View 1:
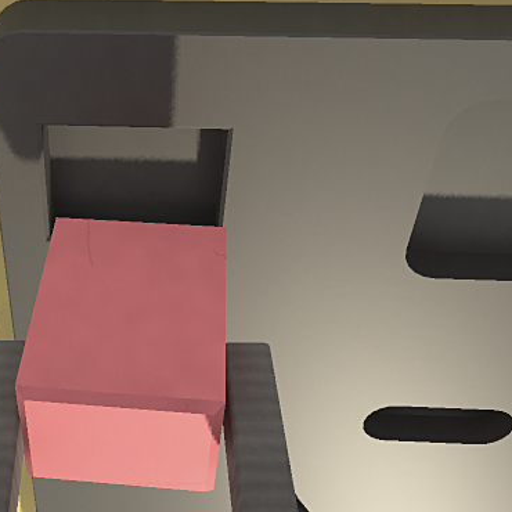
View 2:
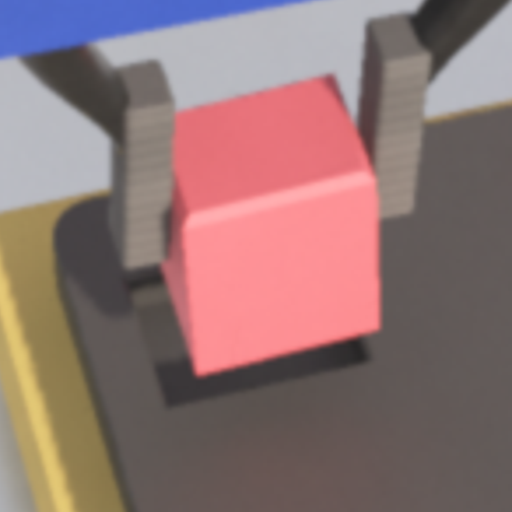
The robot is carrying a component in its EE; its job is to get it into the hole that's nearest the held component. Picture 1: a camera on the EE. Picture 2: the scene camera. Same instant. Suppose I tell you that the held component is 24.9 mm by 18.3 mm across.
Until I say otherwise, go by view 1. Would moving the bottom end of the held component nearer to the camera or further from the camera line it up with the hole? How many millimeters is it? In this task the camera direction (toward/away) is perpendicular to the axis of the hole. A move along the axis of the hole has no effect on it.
nearer, 6.1 mm
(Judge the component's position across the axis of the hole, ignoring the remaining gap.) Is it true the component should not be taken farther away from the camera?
Yes
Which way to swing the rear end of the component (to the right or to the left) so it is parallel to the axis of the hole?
right
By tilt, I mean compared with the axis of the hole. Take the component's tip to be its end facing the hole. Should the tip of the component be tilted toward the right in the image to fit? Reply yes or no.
no
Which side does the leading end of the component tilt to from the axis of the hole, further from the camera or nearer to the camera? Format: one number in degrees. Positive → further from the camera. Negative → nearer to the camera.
0
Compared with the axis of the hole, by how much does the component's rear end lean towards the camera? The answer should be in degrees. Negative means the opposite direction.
0
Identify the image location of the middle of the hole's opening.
[133, 188]
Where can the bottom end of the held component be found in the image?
[139, 263]
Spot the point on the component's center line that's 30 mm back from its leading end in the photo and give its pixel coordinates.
[121, 417]
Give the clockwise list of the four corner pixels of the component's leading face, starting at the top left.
[65, 219], [217, 228], [208, 305], [70, 296]
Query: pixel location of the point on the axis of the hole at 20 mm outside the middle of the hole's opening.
[127, 270]
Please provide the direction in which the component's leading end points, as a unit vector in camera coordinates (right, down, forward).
[0.11, -0.68, 0.72]
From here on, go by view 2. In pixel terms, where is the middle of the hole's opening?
[246, 318]
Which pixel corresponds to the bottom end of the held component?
[269, 302]
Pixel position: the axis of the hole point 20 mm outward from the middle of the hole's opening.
[246, 230]
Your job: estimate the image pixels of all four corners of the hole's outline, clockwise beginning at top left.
[126, 279], [323, 235], [368, 358], [166, 404]
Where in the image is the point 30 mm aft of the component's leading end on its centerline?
[260, 167]
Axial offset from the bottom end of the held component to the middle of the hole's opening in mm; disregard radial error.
11.3 mm
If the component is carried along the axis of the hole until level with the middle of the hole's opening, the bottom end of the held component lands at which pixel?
[269, 351]
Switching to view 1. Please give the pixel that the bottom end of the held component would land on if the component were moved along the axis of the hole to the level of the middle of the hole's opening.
[142, 218]
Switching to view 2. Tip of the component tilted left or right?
Right
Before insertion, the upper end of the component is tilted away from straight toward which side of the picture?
Left
